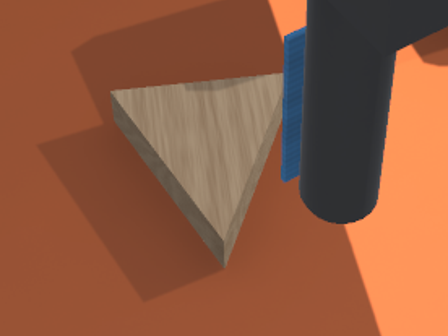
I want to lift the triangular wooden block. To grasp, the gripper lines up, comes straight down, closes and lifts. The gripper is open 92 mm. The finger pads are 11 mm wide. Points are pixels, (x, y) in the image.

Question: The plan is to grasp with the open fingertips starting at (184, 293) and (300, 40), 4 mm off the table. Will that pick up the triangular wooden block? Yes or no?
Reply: Yes
